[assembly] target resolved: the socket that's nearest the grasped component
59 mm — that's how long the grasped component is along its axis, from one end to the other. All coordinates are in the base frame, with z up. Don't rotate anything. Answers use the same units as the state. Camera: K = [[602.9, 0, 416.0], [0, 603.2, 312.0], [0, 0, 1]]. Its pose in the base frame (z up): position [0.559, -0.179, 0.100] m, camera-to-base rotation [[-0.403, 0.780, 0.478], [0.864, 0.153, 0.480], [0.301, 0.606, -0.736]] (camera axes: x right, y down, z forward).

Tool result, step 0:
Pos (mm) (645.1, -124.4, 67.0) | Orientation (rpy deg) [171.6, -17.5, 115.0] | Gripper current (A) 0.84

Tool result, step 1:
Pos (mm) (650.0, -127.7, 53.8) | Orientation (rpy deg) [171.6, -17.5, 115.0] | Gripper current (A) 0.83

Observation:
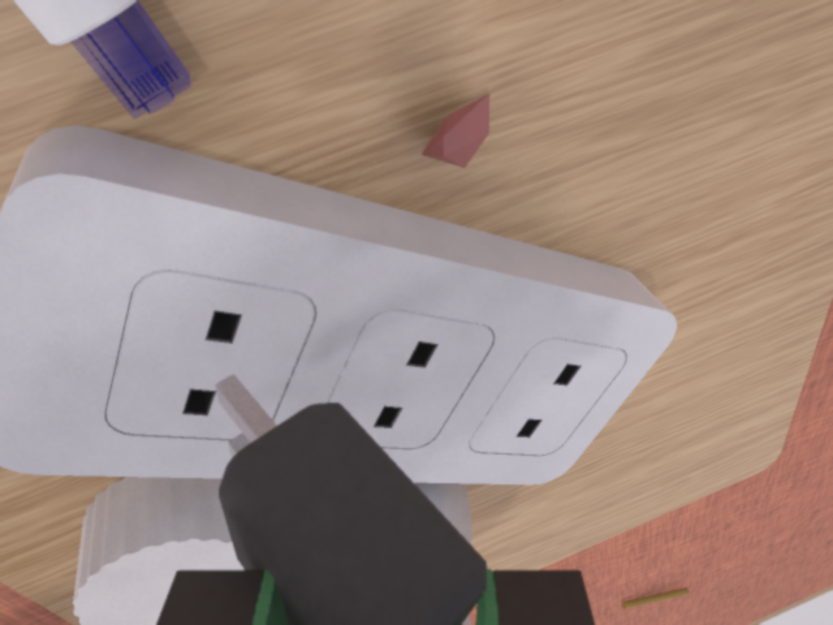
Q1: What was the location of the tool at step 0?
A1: (645.1, -124.4, 67.0)

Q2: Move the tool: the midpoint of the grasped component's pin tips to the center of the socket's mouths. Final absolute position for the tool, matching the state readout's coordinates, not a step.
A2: (648.4, -131.5, 40.8)

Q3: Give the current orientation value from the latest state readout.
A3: [171.6, -17.5, 115.0]
